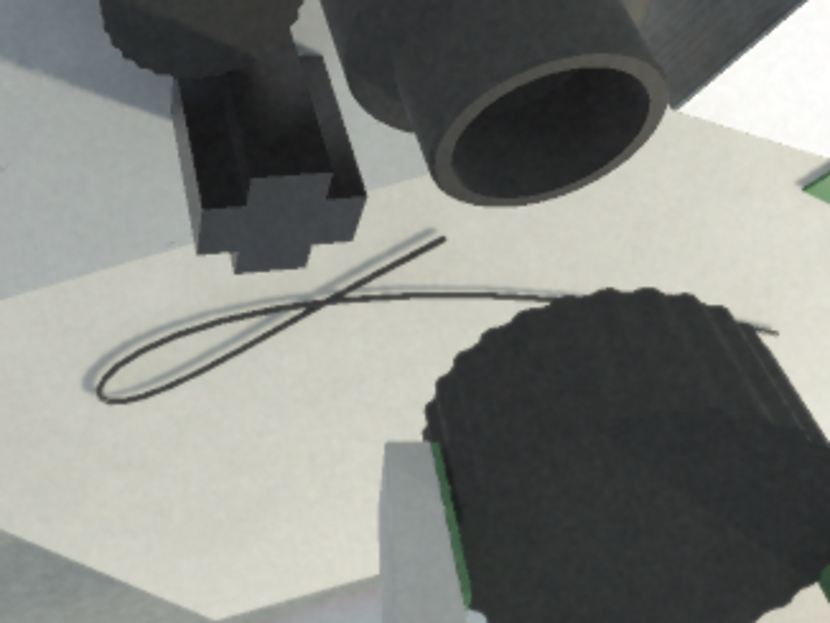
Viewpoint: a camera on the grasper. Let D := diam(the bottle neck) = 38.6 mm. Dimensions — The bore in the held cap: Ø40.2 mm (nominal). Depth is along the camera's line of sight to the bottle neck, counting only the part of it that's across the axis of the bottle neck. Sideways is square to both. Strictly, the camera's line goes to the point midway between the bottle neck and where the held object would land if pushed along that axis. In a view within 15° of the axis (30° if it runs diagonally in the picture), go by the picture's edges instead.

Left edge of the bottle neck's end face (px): (439, 183)
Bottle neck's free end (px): (549, 137)
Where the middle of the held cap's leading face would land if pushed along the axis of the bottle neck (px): (479, 145)
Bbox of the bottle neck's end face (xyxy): [435, 53, 667, 207]
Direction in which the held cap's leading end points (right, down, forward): [0.02, -0.55, 0.84]
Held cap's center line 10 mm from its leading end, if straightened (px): (628, 495)
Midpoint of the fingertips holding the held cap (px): (614, 480)
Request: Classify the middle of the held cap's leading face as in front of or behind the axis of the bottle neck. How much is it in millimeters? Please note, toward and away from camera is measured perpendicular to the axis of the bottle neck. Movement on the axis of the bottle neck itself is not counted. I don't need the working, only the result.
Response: 5.5 mm in front
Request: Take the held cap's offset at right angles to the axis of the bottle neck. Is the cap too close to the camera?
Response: Yes.
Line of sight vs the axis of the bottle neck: 56.9 deg
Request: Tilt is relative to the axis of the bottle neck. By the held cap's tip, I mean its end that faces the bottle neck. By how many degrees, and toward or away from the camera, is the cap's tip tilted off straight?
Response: 21.0 degrees, away from the camera.
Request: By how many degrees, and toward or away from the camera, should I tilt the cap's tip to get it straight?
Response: 21.0 degrees, toward the camera.
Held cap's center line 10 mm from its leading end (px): (621, 483)
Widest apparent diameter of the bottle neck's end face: 247 px
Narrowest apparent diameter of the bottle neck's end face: 129 px
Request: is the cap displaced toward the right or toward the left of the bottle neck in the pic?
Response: toward the left
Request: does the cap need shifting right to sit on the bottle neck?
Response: yes
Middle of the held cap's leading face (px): (596, 418)
